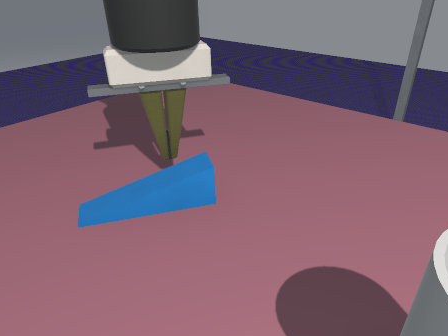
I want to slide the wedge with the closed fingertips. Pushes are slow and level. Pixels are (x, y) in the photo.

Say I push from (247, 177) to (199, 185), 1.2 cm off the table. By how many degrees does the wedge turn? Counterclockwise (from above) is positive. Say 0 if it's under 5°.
0
